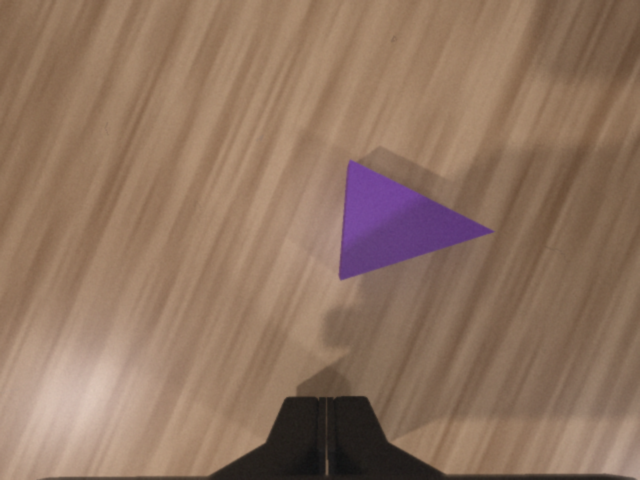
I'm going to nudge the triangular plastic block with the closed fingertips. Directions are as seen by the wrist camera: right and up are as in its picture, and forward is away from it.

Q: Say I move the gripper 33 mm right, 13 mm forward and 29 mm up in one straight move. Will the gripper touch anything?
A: Yes.

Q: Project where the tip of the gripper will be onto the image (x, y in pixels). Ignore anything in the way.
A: (434, 319)
